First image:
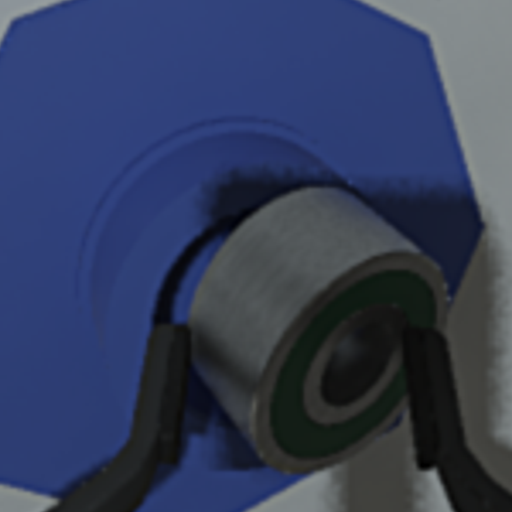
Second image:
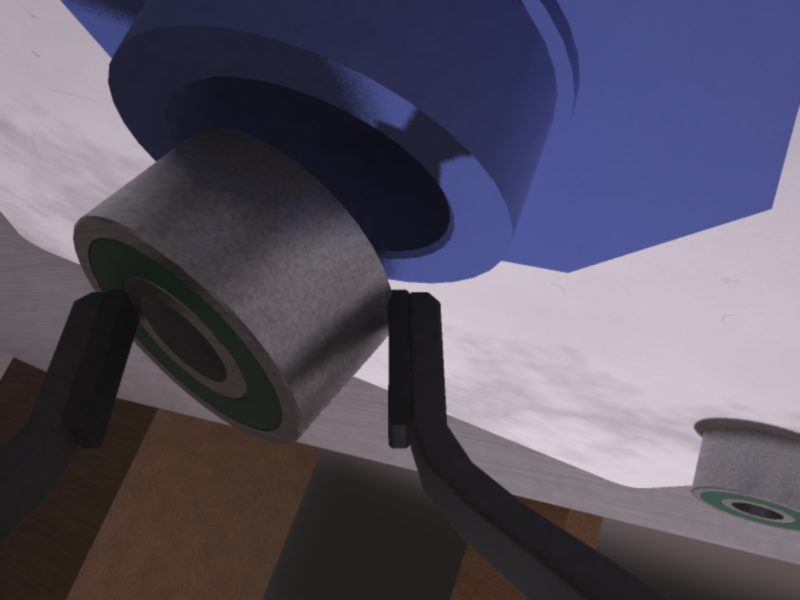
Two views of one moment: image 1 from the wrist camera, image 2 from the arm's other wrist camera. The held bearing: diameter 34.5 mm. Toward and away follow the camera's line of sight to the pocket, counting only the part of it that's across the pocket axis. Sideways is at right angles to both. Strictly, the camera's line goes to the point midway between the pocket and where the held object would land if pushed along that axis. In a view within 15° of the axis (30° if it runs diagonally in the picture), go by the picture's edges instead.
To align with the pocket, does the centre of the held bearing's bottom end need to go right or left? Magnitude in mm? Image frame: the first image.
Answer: left, 5.4 mm
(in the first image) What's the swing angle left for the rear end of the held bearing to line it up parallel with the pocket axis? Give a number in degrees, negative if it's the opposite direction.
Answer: 6
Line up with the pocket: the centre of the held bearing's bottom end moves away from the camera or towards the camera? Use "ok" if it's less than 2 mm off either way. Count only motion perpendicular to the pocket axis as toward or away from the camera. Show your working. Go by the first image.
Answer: The first image: leading end at (286, 289), pocket at (262, 317)
The second image: leading end at (283, 248), pocket at (309, 181)
Let g be the gap along the axis, d the offset away from the first image's camera, and s the offset to the right in the first image
s ≈ 5.4 mm
In the first image it looks -1.0 mm out along the axis: 0.52 g + 0.85 d - 0.03 s = -1.0
In the second image it looks 8.9 mm out along the axis: 0.91 g - 0.26 d + 0.33 s = 8.9
Solving: g = 6.4 mm, d = -4.9 mm
Final answer: away
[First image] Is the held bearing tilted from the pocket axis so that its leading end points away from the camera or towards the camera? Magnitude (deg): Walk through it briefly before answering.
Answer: If it were straight, the held bearing would be seen about 31° from end-on
It's seen about 53° from end-on
Its rear end leans 53 - 31 = 22° away from the camera, so its leading end points towards the camera
Final answer: towards, 22°
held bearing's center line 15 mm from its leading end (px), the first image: (348, 354)
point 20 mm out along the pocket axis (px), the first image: (306, 384)
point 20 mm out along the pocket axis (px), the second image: (240, 332)
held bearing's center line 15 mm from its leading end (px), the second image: (197, 327)
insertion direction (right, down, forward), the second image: [0.34, -0.88, 0.33]
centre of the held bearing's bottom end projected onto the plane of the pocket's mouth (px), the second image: (302, 205)
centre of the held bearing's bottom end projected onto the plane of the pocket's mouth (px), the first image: (273, 271)
